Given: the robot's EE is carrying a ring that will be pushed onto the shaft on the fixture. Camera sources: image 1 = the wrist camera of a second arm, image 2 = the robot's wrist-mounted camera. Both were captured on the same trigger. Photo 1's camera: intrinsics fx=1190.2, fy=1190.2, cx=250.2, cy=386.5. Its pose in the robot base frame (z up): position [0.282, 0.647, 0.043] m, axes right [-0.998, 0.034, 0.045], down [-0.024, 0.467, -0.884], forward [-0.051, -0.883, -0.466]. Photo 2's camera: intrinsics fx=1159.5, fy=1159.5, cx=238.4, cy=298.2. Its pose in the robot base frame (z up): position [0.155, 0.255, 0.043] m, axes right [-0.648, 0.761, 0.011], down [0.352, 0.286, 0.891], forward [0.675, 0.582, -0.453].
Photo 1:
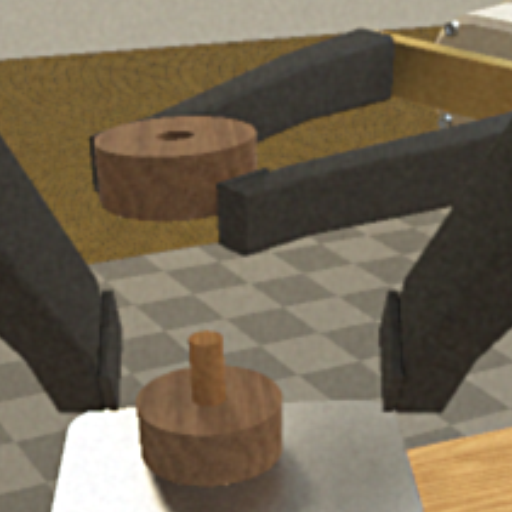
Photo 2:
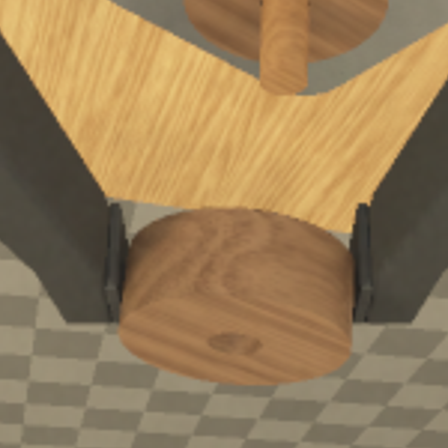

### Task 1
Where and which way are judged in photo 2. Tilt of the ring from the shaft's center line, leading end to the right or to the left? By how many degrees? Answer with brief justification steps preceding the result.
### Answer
Leading end at (241, 261)
10 mm back along its center line: (237, 315)
If it were straight, that would be at (239, 315)
The difference has a component of 2.3 px to the left
At about 6.0 px/mm, that's 2.3 / 6.0 = 0.4 mm
Its rear end leans asin(0.4 / 10) = 2° that way, so its leading end points to the right
=> right, 2°
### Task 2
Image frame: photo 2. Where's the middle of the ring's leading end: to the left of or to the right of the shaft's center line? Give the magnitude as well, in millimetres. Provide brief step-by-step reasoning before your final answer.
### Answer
Leading end at (241, 261), shaft at (283, 82)
Gap along the axis ≈ 36.1 mm
Pushed straight on, it lands at (248, 83)
Its miss has a component of 34.8 px to the left
Scale that way ≈ 5.49 px/mm
Offset = 34.8 / 5.49 = 6.3 mm
=> left, 6.3 mm
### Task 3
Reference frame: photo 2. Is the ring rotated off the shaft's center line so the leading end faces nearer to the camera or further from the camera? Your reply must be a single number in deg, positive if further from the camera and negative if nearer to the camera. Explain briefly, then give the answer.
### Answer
If it were straight, the ring would be seen about 64° from end-on
It's seen about 64° from end-on
Its rear end leans 64 - 64 = 0°
=> 0
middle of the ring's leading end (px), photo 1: (179, 197)
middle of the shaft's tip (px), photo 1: (205, 337)
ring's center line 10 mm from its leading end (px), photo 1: (176, 156)
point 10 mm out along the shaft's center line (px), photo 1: (203, 301)
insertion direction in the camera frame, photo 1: [0.03, 0.88, 0.47]
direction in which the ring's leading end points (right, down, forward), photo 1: [0.05, 0.90, 0.43]
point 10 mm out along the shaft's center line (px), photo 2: (282, 129)
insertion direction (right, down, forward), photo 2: [0.04, -0.91, 0.40]
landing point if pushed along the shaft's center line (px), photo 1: (187, 331)
